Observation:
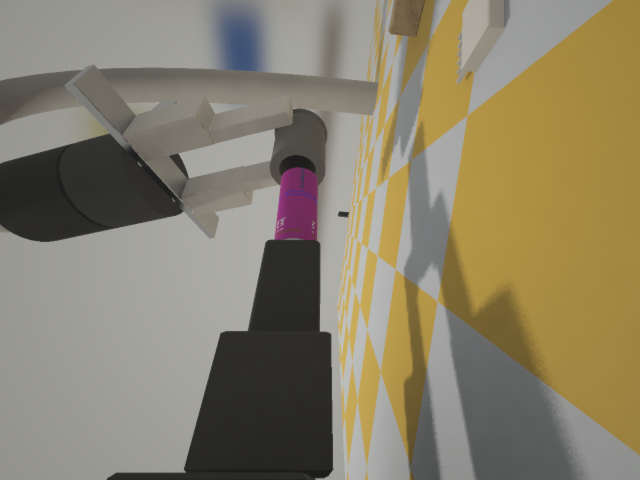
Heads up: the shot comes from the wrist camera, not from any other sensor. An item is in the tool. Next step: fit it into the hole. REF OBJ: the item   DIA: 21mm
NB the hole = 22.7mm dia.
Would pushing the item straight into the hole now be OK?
No. Swing the item's back end 5.7° to the near side, pivoting on its leading end. Shift the item 1.7 mm left and 3.2 mm to the far side. Then guide it straight in.
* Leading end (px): [299, 180]
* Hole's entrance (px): [297, 171]
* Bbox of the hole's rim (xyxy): [279, 155, 316, 185]
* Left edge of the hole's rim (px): [279, 168]
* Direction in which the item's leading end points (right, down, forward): [0.00, -0.86, 0.52]
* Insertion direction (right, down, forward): [0.00, -0.80, 0.60]
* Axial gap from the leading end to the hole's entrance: 12.6 mm
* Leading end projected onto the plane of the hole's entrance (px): [300, 167]
